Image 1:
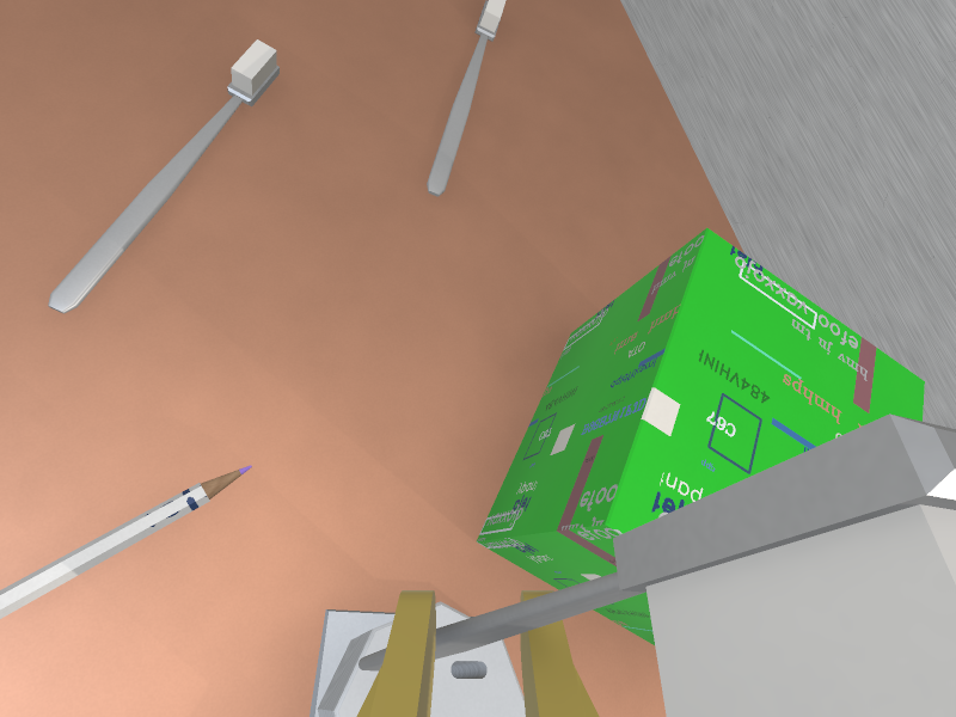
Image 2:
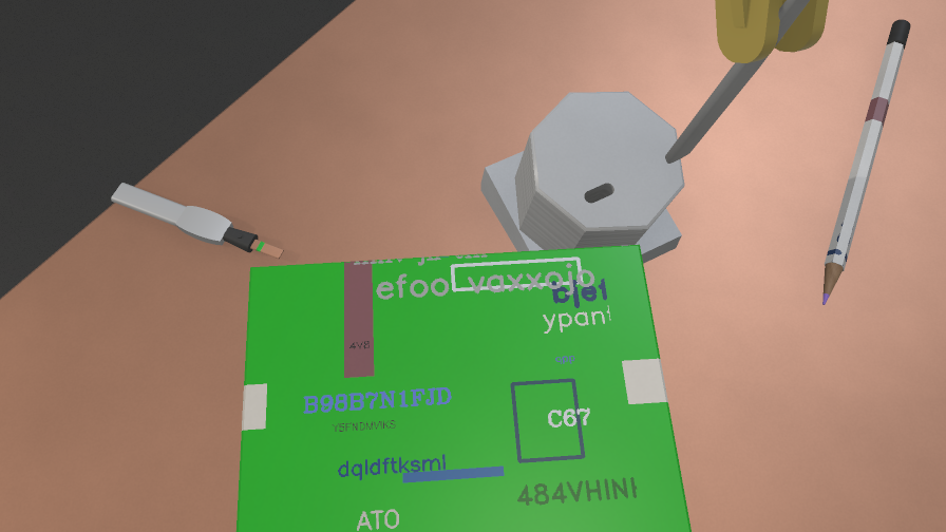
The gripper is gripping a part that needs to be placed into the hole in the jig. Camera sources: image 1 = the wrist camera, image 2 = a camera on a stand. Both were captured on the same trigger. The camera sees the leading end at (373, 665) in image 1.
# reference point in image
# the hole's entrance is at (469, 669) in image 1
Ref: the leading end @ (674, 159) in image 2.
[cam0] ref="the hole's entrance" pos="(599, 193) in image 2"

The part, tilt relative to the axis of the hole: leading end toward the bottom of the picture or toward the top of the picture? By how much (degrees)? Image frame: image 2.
Up, 1°

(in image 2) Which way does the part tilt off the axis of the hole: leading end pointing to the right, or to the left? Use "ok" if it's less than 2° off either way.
ok

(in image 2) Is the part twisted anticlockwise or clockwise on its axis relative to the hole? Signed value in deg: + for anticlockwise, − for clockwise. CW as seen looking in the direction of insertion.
0

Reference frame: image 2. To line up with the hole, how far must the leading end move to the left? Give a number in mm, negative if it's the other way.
+24

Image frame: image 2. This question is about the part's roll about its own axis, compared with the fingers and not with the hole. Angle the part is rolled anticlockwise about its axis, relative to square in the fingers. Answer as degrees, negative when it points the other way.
0

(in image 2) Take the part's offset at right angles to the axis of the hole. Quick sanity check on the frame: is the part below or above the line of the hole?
Above

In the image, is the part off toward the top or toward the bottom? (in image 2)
Top

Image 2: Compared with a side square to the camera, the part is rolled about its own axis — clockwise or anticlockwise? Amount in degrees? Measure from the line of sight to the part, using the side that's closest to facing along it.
Clockwise, 25°
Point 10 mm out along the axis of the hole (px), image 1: (482, 668)
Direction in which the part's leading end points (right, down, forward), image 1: [-0.36, 0.51, 0.78]
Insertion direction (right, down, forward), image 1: [-0.35, 0.49, 0.80]
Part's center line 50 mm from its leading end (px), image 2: (733, 82)
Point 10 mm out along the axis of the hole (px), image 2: (607, 180)
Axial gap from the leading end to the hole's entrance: 3 mm
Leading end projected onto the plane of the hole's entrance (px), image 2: (671, 162)
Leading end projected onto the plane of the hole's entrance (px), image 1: (371, 665)
